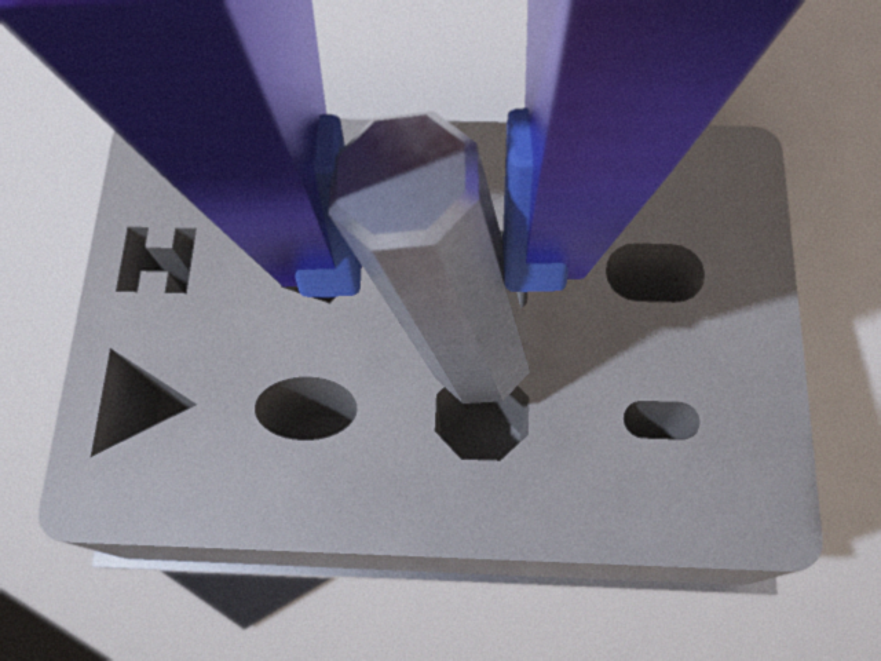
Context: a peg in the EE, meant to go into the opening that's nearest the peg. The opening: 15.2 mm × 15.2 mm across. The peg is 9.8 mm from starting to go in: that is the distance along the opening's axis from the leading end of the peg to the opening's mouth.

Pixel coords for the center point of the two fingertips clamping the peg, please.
[432, 268]
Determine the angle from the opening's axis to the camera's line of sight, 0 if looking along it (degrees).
15°
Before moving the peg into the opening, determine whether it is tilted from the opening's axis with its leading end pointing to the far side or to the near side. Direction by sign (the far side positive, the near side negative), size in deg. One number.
1
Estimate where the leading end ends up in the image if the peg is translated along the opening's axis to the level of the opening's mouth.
[481, 377]
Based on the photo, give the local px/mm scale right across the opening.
6.2
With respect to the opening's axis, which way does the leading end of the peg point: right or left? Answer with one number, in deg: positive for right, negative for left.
9
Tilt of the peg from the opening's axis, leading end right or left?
Right
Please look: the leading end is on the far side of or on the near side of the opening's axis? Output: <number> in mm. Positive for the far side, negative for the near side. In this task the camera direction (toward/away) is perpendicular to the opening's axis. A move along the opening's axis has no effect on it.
6
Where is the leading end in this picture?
[482, 358]
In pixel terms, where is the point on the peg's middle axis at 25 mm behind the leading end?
[455, 298]
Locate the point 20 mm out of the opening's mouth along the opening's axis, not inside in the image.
[483, 377]
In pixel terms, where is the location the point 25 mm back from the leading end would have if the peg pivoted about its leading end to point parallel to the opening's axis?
[484, 297]
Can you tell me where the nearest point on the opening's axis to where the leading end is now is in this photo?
[482, 397]
